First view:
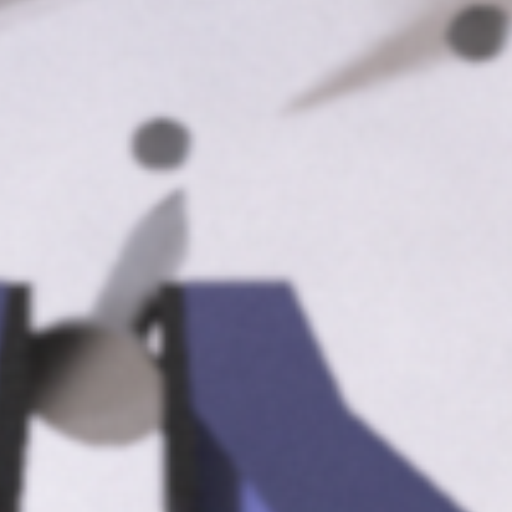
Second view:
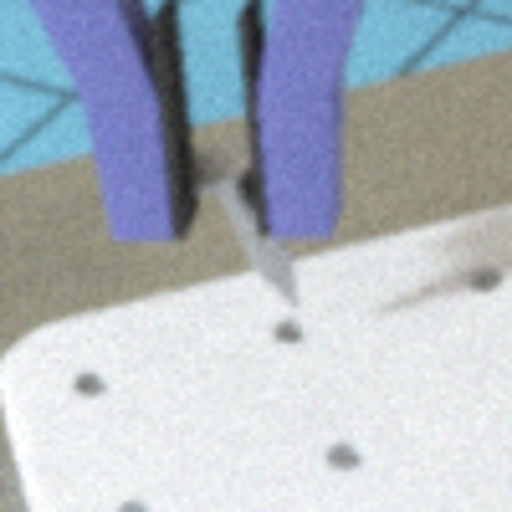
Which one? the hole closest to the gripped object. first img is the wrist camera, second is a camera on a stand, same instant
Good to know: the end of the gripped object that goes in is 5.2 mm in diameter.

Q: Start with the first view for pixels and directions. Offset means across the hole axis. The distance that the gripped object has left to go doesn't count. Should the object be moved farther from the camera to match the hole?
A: No
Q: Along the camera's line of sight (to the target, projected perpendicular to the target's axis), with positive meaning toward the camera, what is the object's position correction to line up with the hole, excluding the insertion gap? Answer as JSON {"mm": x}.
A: {"mm": 1.3}
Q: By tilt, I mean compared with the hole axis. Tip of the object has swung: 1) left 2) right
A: 2
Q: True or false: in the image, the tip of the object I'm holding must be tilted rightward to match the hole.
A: False
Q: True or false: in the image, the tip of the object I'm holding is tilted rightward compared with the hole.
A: True
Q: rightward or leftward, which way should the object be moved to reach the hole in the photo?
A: leftward
